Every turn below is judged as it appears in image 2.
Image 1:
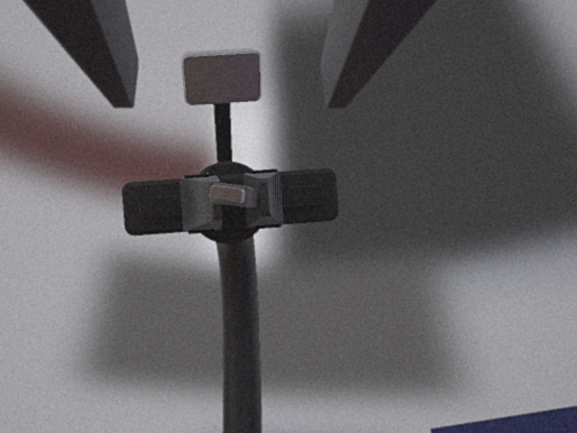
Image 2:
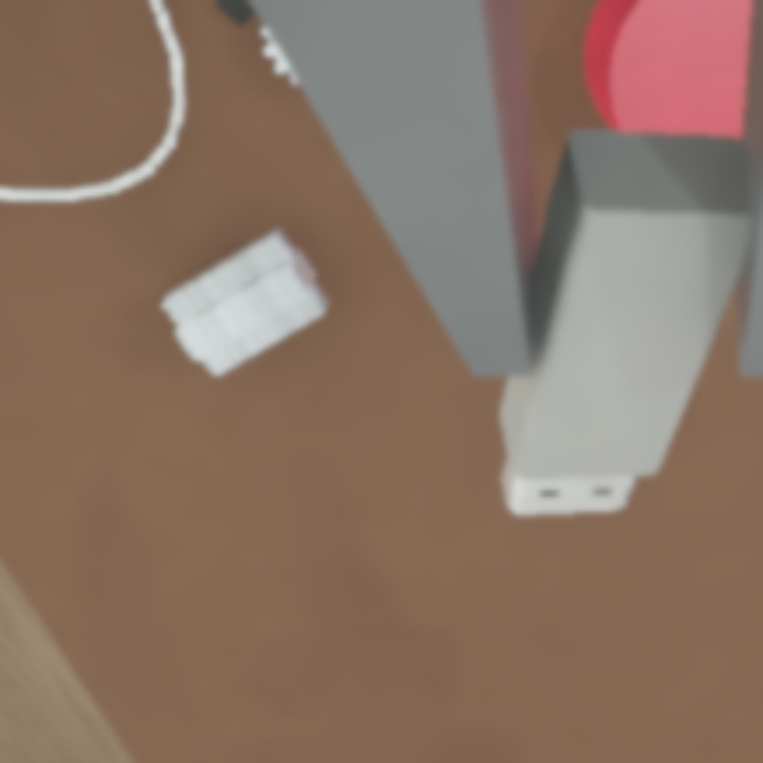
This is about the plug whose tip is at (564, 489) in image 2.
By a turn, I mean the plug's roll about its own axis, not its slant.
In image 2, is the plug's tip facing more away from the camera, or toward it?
Away

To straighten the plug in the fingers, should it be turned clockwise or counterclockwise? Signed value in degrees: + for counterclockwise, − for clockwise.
-12

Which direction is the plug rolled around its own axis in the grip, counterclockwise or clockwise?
Counterclockwise

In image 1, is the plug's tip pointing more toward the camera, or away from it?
Toward
